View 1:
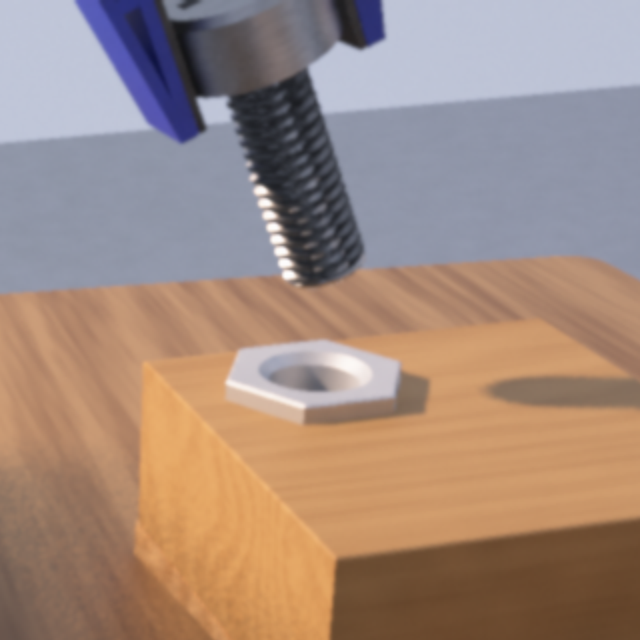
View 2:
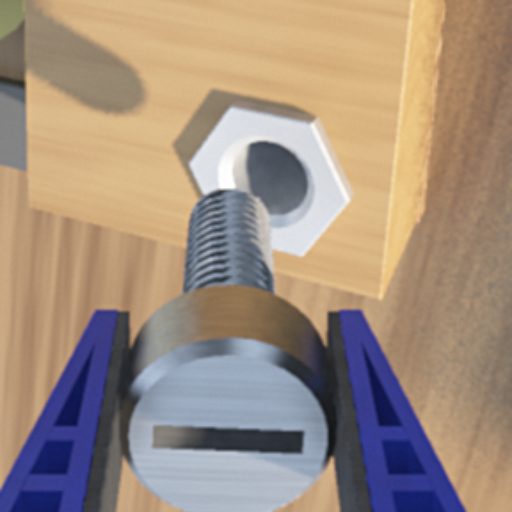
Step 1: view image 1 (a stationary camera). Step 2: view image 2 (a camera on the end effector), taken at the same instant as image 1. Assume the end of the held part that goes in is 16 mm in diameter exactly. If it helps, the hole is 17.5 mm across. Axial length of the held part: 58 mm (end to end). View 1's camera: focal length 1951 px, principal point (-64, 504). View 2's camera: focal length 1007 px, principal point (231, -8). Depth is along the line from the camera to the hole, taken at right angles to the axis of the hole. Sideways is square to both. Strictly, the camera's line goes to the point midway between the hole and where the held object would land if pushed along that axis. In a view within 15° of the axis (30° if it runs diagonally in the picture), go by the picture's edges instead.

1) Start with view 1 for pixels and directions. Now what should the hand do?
Swing the held part's back end 19 degrees right and 10 degrees away from the camera, pivoting on its leading end. Shift the held part 1 mm left and 2 mm away from the camera. Then push it straight in.
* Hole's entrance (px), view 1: (314, 371)
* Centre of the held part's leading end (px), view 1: (326, 267)
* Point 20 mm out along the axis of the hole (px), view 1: (321, 271)
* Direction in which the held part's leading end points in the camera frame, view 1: [0.37, 0.79, 0.49]
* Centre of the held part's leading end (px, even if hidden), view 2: (229, 222)
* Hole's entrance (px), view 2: (266, 182)
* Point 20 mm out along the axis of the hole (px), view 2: (230, 227)
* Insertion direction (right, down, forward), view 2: [0.37, -0.27, 0.89]
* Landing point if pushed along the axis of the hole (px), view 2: (266, 174)
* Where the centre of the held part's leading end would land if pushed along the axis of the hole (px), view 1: (318, 374)
